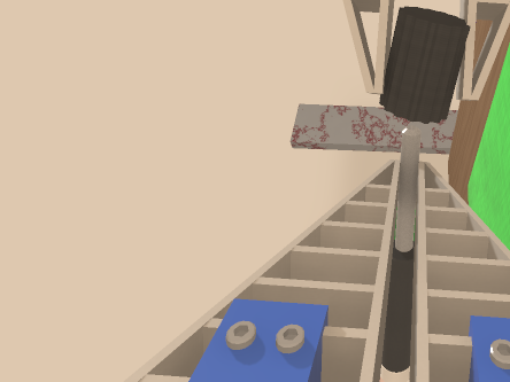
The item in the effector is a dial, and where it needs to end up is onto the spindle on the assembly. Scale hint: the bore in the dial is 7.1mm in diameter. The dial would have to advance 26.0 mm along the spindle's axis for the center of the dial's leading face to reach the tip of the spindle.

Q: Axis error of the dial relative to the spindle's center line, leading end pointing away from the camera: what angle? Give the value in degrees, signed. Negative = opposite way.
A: 0
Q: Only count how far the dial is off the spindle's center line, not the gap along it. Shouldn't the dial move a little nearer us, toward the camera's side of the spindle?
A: No
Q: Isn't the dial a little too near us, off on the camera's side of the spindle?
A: Yes
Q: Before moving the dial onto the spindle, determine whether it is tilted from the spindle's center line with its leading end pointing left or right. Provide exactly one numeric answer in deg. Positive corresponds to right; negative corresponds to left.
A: -9
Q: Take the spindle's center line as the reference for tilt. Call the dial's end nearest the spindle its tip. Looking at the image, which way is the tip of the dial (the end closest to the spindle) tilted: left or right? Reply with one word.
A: left
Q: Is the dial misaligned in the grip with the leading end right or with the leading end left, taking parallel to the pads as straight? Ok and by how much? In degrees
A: 9° left
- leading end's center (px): x=413, y=107
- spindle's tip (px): x=411, y=127
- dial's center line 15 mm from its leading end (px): x=427, y=49
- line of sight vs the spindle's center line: 65°
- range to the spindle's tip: 16.0 cm
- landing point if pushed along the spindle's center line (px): x=407, y=201
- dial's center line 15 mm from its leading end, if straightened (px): x=417, y=47
